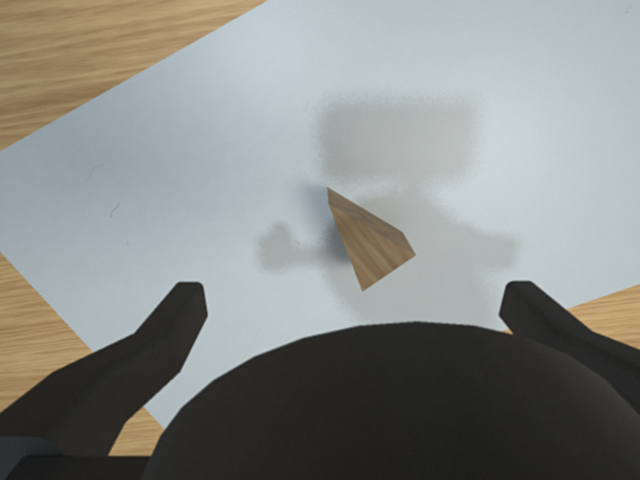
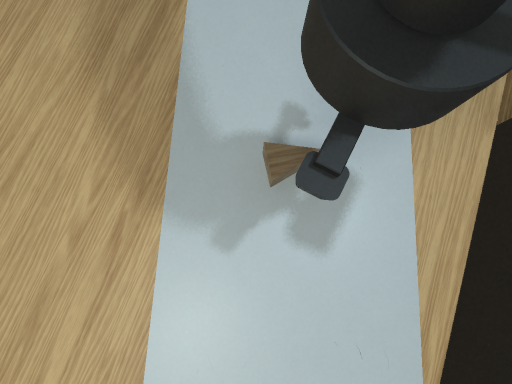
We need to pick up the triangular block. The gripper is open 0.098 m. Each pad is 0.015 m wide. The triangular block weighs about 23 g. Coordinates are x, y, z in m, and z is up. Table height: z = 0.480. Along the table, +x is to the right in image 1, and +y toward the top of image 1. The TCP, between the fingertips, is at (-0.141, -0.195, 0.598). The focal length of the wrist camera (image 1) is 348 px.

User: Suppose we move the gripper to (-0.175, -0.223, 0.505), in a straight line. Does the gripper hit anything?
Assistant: Yes

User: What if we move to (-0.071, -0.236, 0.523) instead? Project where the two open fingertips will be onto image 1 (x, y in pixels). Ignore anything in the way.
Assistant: (376, 287) and (546, 286)

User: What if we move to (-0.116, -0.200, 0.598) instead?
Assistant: (280, 311) and (571, 310)
